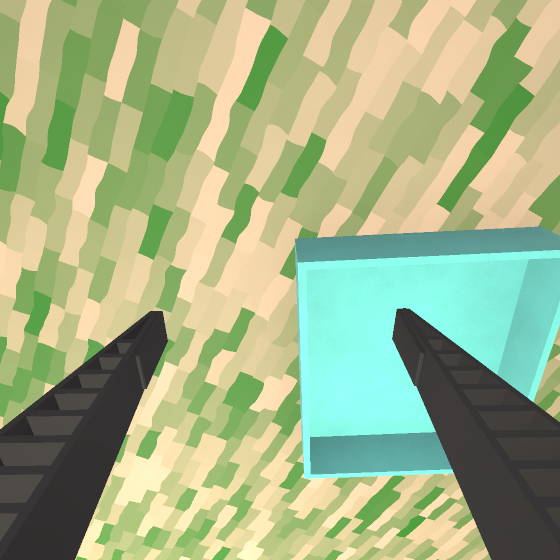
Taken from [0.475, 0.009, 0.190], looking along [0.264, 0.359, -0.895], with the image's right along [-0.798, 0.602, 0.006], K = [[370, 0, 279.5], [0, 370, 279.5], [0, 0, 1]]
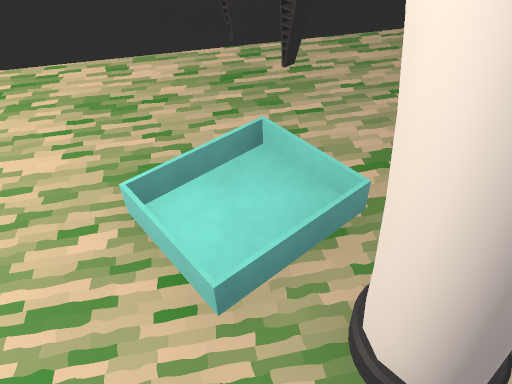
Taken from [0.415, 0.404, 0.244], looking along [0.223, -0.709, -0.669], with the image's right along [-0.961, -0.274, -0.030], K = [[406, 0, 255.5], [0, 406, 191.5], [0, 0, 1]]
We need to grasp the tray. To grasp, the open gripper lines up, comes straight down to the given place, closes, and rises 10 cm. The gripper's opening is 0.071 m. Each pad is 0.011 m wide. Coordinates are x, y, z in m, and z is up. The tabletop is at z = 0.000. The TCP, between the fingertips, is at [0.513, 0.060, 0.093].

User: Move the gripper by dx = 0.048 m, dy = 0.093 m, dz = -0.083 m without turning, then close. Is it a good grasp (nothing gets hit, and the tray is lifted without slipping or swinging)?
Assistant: Yes
